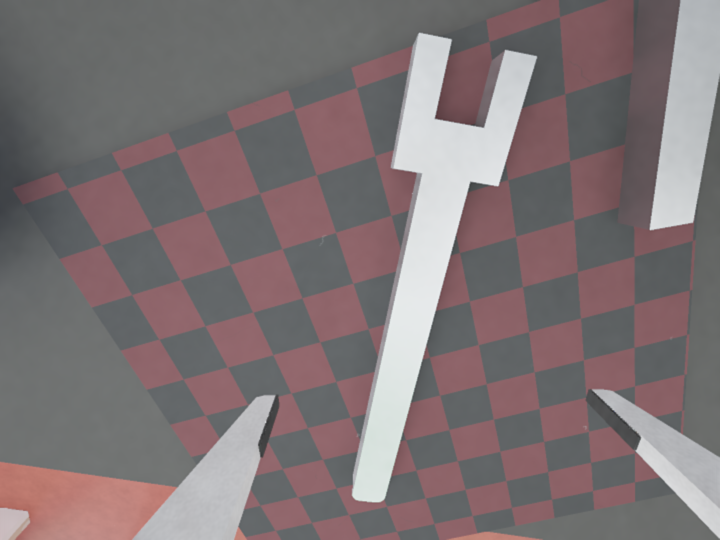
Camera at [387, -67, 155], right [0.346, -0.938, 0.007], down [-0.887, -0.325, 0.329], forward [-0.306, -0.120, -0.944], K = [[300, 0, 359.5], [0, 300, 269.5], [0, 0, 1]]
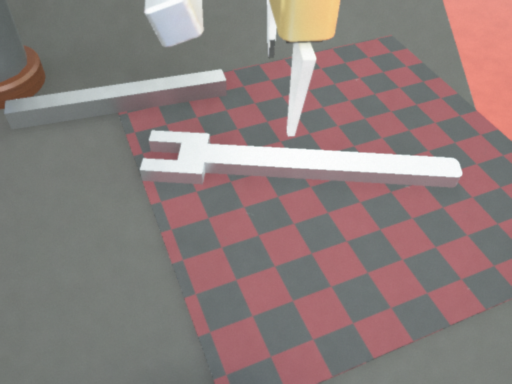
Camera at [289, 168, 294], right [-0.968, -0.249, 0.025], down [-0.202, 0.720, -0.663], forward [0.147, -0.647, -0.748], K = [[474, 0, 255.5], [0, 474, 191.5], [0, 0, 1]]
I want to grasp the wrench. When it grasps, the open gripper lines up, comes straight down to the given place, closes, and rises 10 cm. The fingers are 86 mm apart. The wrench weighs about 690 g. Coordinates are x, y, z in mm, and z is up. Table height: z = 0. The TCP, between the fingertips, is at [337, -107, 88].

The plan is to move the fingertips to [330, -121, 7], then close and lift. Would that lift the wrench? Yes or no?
Yes
